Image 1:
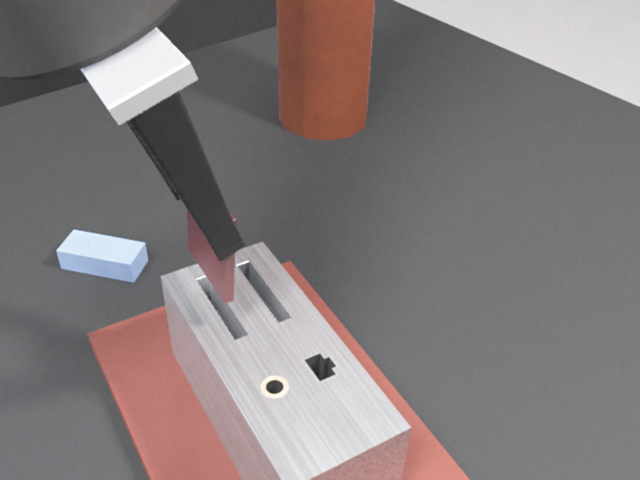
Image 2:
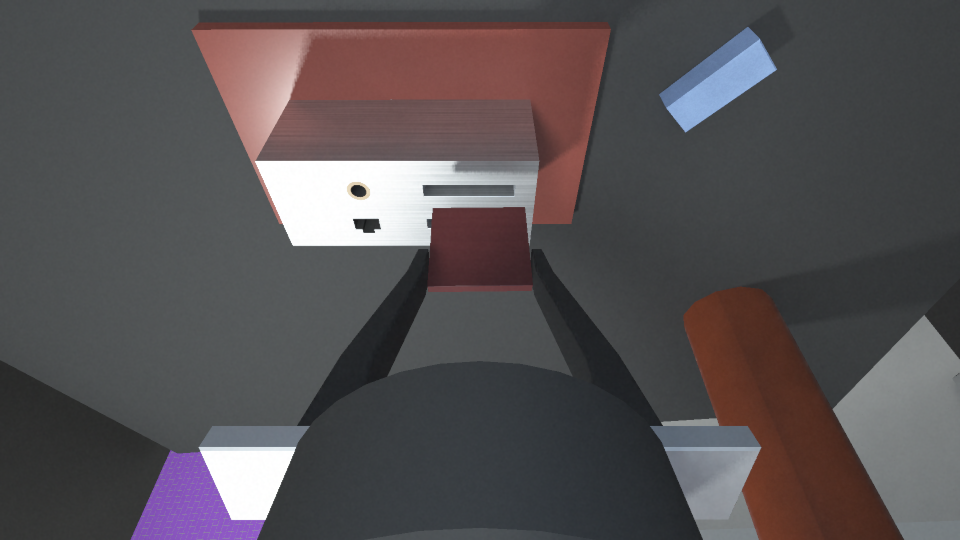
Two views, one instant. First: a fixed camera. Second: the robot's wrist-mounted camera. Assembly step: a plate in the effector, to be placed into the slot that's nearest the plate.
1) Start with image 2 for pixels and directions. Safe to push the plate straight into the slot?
Not yet. Tilt the plate's back end 4.9° toward the viewer, pivoting on its leading end. Move the plate 4.4 mm to the left and 2.2 mm away from the viewer. Then guide it straight in.
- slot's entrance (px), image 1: (221, 305)
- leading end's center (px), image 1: (209, 274)
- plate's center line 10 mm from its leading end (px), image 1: (209, 255)
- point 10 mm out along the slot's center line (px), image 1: (219, 288)
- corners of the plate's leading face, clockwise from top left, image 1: (187, 249), (196, 247), (233, 301), (224, 304)
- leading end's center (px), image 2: (478, 210)
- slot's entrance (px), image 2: (469, 190)
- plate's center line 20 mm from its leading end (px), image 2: (479, 247)
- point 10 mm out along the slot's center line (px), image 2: (468, 205)
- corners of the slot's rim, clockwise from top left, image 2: (422, 185), (514, 185), (514, 196), (424, 196)
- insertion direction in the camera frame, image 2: [0.00, -0.75, 0.66]
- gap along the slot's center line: 15.4 mm
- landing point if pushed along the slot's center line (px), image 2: (478, 187)
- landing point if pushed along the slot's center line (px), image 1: (212, 301)
